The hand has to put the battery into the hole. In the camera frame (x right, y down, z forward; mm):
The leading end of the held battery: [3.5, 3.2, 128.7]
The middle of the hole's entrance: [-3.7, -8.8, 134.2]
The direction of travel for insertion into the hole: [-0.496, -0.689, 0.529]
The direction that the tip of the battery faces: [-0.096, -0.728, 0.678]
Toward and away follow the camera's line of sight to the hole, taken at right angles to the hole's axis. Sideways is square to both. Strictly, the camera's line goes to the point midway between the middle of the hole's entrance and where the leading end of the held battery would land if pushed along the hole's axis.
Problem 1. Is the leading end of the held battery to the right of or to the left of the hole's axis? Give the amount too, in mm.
1 mm left
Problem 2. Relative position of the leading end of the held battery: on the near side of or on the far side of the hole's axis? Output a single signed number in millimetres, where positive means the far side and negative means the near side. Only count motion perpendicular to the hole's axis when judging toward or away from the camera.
3
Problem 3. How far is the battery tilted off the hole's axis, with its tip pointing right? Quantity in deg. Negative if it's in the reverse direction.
20
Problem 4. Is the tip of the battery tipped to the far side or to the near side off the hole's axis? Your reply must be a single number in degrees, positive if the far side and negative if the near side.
15
